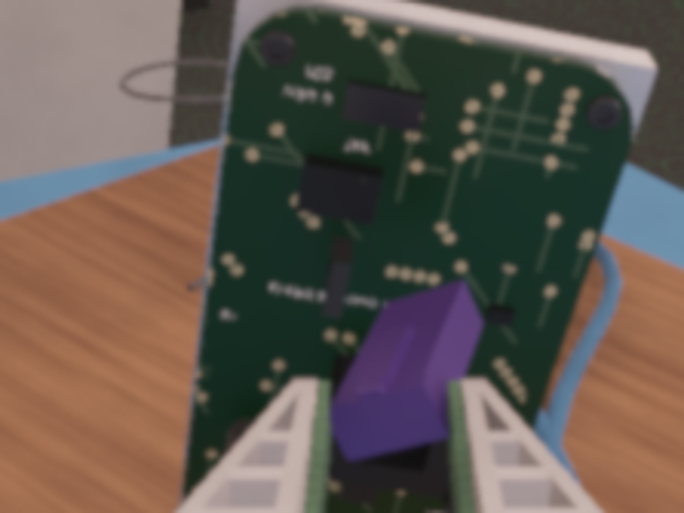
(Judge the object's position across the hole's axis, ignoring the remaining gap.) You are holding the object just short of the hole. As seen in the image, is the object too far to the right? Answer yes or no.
Yes

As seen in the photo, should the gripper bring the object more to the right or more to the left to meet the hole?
It should bring it more to the left.

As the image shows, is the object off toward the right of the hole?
Yes

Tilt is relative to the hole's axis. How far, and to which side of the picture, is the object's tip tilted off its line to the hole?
14° to the right

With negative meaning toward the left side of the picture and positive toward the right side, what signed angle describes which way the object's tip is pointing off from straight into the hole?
+14°

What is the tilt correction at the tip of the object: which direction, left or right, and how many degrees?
Left, 14°

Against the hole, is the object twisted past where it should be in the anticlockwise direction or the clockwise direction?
anticlockwise

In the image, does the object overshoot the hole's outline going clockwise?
No.

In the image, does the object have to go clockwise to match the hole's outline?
Yes.

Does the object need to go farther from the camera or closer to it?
Farther from the camera, by 28.0 mm.

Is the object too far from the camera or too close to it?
Too close to the camera, by 28.0 mm.

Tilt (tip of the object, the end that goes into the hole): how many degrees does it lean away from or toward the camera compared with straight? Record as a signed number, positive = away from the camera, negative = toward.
2°

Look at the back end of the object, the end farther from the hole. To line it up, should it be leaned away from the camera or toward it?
Away

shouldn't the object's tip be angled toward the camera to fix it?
yes

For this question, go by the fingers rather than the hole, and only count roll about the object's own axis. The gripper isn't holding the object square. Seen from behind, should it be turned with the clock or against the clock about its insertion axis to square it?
It should be turned with the clock.

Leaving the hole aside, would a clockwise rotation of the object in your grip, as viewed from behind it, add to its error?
No
